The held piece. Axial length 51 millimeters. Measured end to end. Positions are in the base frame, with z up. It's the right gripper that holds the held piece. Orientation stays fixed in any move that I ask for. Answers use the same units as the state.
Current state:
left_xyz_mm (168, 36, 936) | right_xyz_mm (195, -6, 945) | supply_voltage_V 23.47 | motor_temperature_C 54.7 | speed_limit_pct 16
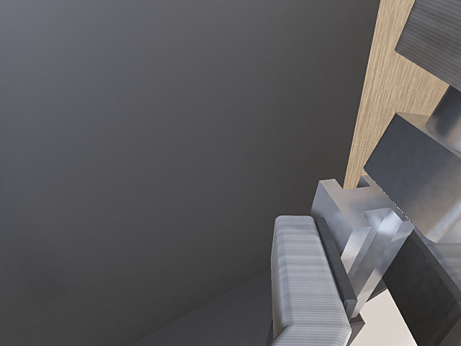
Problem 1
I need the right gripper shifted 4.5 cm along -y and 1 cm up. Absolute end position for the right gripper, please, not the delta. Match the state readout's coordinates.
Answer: (195, -51, 955)
